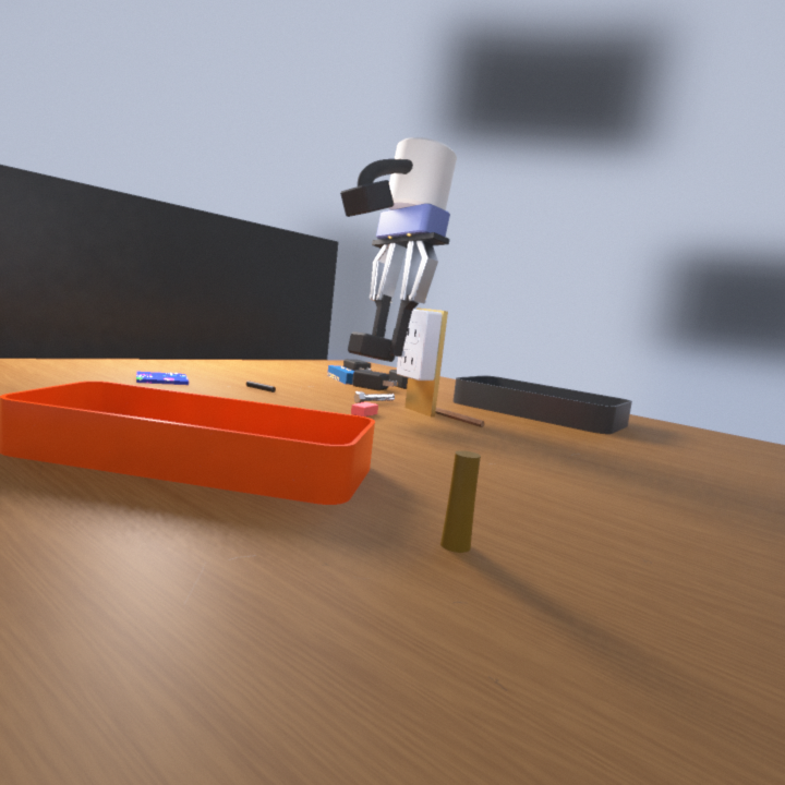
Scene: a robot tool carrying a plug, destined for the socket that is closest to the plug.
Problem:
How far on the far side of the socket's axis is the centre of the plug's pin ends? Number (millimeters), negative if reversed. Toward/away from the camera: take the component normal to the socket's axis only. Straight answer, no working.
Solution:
-0.6

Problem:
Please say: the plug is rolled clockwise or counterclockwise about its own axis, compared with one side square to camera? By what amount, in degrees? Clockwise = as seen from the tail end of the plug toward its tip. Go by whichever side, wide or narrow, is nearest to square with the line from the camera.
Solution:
Hard to tell from this view: somewhere between 7° clockwise and 27° counterclockwise. A closer look or another angle would help.

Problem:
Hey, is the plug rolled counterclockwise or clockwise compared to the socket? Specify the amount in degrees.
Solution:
Hard to tell from this view: probably between 3° clockwise and 30° counterclockwise. I'd look again from closer, or from another side.

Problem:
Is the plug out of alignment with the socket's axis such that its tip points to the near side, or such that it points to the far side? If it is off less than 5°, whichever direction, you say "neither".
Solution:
neither

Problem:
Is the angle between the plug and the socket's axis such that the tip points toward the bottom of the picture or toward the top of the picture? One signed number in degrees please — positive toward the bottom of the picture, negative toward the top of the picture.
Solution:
8

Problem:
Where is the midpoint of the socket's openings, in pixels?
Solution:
(408, 360)

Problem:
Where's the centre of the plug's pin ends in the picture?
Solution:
(401, 353)

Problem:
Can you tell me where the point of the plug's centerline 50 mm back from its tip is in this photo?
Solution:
(362, 344)

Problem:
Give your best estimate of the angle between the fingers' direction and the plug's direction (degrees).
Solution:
90°

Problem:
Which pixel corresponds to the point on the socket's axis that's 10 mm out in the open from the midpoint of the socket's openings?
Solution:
(401, 359)

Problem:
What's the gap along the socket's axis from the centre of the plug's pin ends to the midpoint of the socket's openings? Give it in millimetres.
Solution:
10.7 mm

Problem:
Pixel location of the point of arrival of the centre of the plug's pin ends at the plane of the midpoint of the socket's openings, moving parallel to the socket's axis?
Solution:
(409, 354)

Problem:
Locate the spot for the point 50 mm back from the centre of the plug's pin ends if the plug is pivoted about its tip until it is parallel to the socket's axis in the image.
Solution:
(360, 351)

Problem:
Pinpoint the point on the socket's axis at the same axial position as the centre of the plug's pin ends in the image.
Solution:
(400, 359)
